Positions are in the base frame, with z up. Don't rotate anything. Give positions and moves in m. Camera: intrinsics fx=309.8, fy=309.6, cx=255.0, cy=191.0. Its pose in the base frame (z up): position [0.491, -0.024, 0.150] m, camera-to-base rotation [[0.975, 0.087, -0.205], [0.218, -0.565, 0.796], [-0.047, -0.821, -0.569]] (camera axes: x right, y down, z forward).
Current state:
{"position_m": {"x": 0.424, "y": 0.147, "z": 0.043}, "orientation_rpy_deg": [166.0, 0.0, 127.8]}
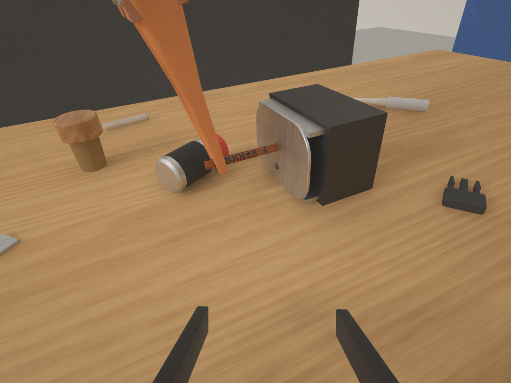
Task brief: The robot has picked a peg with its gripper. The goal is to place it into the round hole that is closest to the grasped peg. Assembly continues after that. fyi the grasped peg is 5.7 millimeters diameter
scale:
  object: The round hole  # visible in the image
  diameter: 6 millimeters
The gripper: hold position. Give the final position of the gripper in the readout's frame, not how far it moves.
{"x": 0.424, "y": 0.147, "z": 0.043}
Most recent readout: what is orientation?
[166.0, 0.0, 127.8]
